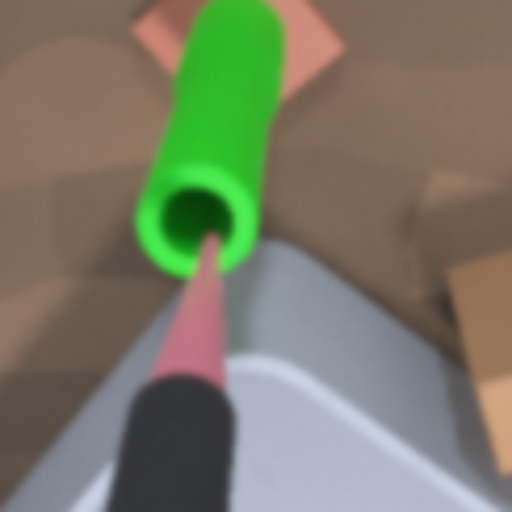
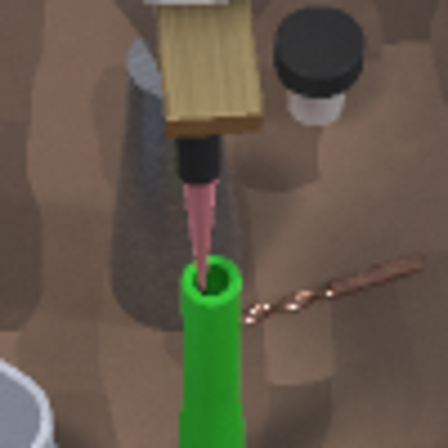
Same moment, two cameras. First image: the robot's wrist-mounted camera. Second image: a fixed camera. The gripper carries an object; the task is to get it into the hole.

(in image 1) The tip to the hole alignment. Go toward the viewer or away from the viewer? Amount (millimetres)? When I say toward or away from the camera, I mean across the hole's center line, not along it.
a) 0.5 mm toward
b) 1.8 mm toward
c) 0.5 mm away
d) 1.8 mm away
b
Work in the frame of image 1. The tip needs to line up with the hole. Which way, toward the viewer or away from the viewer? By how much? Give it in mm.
1.8 mm toward
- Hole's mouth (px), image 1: [196, 222]
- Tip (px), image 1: [212, 241]
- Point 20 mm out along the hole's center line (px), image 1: [183, 280]
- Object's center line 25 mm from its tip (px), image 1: [199, 320]
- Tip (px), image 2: [202, 286]
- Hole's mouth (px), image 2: [211, 279]
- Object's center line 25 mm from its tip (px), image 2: [200, 228]
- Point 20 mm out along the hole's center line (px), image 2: [211, 233]
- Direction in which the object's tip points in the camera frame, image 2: [0.02, 0.45, 0.89]
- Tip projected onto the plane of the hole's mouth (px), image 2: [202, 286]
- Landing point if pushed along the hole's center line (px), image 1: [212, 241]
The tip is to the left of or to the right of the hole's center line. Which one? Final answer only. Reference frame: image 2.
Left
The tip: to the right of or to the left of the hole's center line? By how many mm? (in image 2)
2.1 mm left
